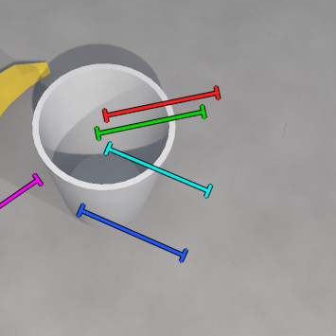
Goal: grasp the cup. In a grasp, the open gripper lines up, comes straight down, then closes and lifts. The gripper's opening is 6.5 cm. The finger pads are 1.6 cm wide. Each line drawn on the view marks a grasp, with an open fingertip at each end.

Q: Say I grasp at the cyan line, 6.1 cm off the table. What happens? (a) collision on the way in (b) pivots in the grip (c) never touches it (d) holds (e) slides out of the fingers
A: d
